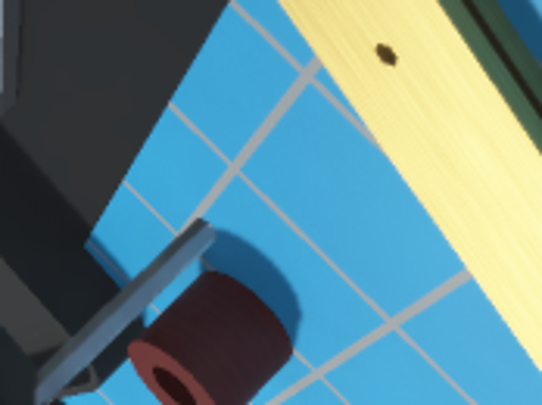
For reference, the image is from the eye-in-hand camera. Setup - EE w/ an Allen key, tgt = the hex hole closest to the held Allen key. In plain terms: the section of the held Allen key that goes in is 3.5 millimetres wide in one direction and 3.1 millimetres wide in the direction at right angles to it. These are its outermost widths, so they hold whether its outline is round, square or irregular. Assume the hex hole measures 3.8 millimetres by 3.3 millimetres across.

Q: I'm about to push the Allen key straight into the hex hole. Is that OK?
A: Yes. It's lined up and straight, so guide it straight in.

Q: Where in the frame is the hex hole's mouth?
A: [386, 54]

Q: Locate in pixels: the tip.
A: [207, 227]

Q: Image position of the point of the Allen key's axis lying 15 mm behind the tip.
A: [121, 310]

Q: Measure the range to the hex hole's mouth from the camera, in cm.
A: 18.7 cm

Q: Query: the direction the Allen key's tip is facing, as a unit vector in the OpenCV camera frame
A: [0.69, -0.65, 0.32]

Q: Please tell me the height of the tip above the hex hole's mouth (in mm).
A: 34.2

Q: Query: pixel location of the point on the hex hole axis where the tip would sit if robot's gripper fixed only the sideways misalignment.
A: [207, 227]

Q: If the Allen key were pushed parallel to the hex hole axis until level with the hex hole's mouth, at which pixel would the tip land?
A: [386, 54]
